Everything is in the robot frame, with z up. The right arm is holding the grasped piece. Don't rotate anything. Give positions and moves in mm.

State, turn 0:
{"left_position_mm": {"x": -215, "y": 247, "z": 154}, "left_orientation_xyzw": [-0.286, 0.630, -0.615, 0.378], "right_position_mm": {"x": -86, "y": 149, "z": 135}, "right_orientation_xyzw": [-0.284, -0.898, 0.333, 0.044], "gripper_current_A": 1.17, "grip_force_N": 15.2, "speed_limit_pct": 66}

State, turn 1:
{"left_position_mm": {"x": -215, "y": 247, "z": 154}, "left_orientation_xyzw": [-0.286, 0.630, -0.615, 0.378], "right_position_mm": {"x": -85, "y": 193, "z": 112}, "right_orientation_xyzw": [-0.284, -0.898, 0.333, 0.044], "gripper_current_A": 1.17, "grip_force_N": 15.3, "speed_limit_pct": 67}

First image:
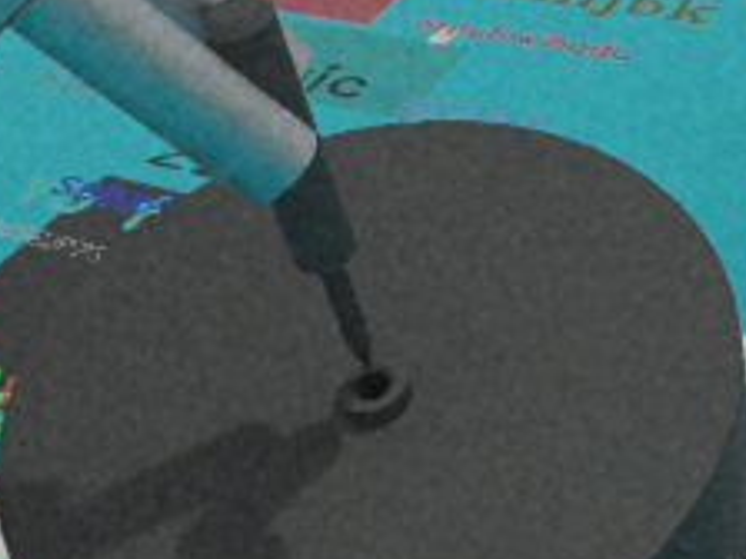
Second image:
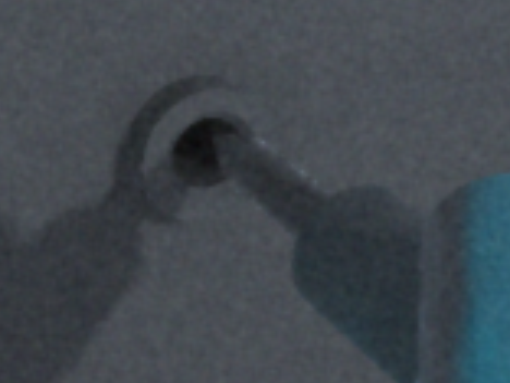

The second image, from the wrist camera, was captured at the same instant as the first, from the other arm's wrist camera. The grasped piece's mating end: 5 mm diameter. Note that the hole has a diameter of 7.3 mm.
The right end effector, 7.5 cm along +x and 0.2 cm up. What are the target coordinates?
{"x": -10, "y": 193, "z": 114}
